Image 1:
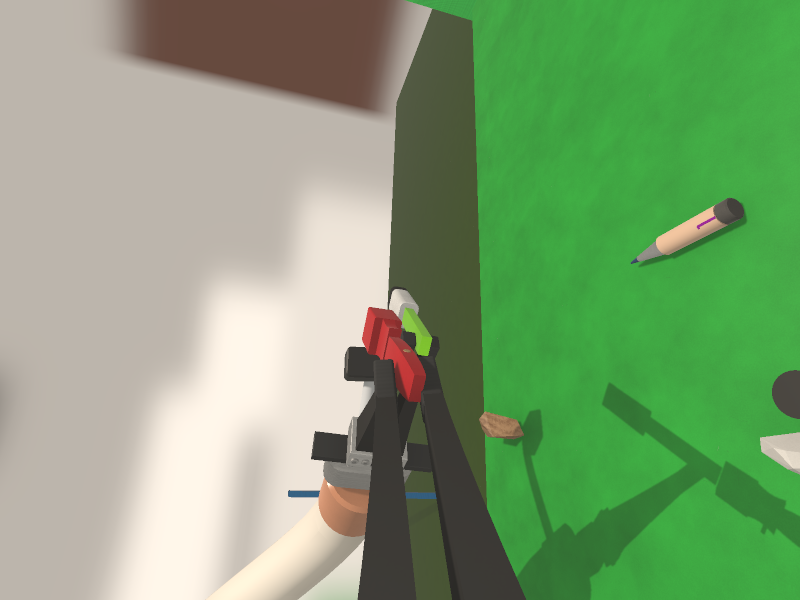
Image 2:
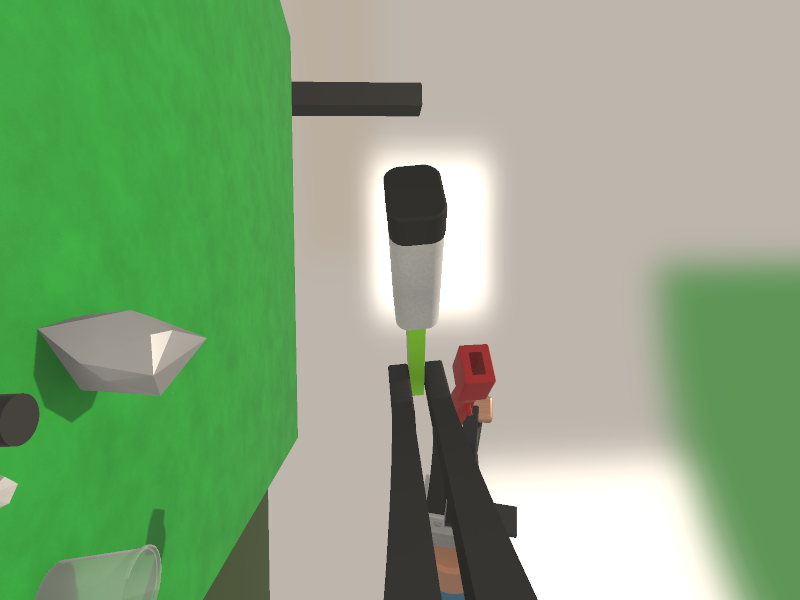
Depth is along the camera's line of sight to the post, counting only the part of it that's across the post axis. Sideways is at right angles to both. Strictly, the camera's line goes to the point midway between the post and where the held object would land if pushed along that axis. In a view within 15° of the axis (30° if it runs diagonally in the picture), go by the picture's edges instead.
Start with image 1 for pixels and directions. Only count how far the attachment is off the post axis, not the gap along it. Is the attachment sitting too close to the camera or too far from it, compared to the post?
Too close
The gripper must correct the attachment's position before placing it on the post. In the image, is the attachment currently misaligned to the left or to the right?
To the left
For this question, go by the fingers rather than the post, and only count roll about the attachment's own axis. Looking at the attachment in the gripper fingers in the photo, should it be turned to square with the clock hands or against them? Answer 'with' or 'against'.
against
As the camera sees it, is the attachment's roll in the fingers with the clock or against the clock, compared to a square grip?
with the clock
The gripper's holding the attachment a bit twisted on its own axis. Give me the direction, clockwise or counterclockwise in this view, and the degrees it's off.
Clockwise, 15°
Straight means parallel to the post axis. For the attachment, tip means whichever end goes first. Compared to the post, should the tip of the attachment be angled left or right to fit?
Right.
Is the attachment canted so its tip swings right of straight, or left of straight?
Left
